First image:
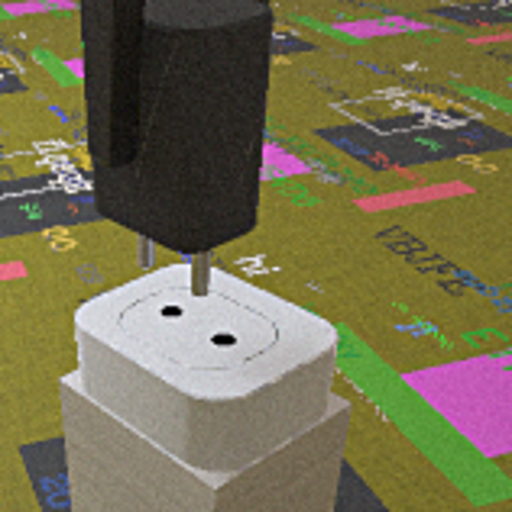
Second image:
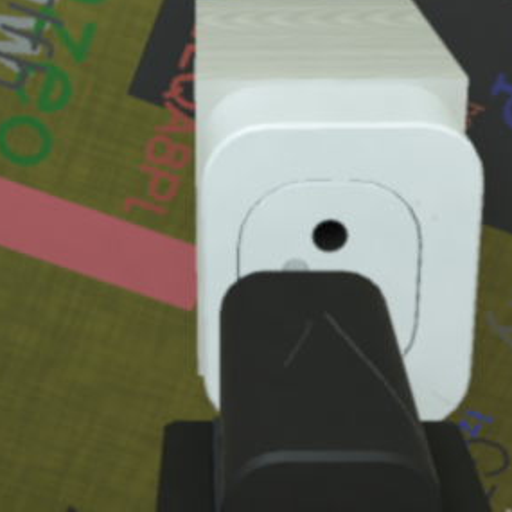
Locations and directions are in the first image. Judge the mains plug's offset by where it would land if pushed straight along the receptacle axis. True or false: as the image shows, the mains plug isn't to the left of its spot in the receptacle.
False
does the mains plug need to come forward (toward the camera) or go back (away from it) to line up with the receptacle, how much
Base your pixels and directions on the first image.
back, 4.0 mm
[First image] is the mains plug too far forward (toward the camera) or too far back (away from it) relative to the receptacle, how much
too far forward, 4.0 mm
